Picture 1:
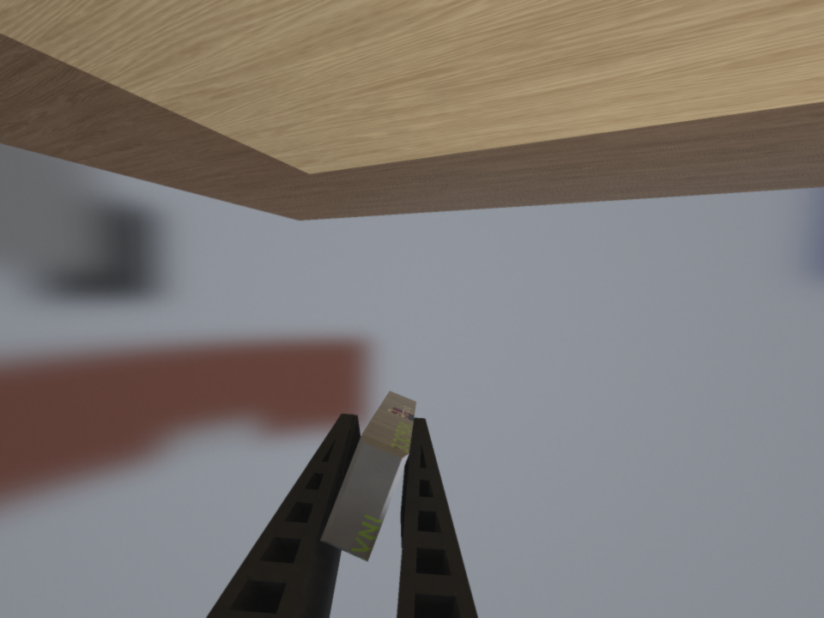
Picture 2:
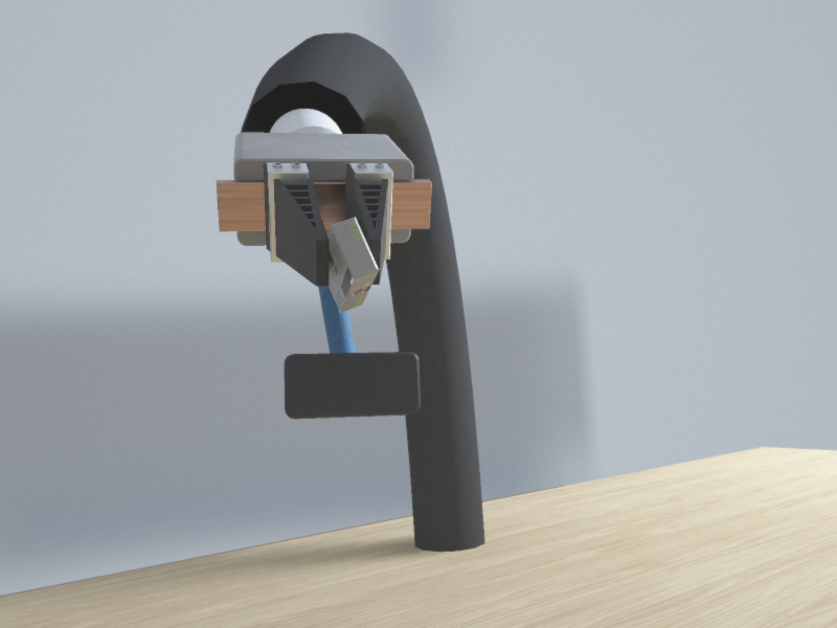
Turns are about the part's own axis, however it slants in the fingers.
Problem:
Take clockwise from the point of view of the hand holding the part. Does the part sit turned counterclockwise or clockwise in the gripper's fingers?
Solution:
Clockwise
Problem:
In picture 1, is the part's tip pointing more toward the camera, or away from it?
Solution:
Away
